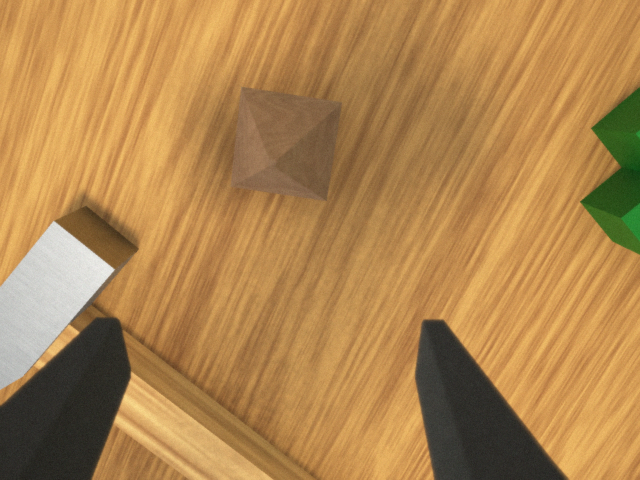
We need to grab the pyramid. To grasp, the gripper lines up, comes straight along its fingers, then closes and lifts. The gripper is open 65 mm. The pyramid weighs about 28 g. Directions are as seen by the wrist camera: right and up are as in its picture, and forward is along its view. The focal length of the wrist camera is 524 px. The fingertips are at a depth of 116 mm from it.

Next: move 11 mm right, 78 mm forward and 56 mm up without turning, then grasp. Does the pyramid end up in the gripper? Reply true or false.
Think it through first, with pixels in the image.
Open fingertips: [233, 151] and [409, 152]
Their height above the table: 41 mm
Way in: clear.
The fingers overlap it by 25 mm from their tips.
Width at the pads: 19 mm
Once gripped, the pads press on it about 20° from head-on.
Weight: about 28 g
Center of mass: [282, 149]
The pads can hold that.
Answer: true

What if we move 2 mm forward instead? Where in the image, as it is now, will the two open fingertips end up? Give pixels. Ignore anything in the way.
[129, 343] and [416, 345]
